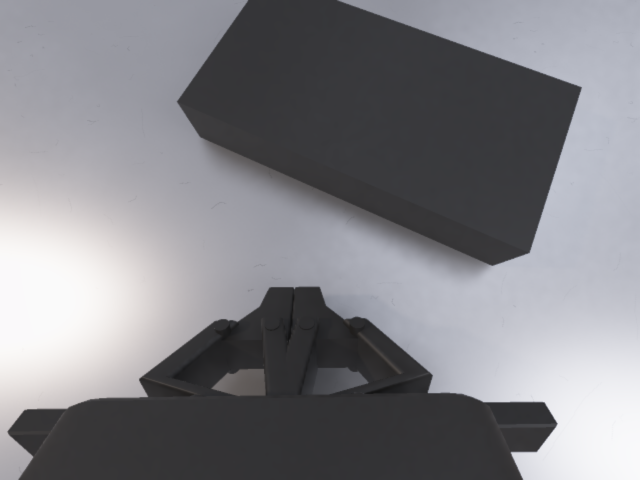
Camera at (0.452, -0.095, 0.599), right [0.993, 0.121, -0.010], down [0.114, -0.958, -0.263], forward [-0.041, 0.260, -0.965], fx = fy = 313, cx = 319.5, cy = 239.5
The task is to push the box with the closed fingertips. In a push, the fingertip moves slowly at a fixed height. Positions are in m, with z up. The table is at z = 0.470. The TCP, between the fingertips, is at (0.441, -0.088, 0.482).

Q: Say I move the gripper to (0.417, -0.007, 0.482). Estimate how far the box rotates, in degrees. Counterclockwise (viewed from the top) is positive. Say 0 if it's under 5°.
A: -22
